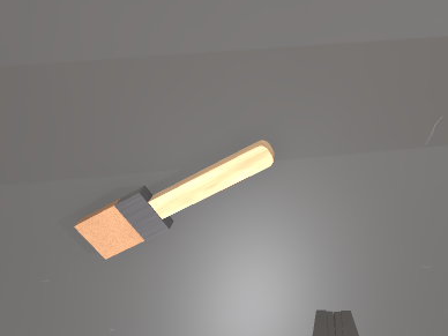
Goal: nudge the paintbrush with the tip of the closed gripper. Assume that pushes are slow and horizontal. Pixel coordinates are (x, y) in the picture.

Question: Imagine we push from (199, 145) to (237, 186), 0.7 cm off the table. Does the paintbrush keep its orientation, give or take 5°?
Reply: No
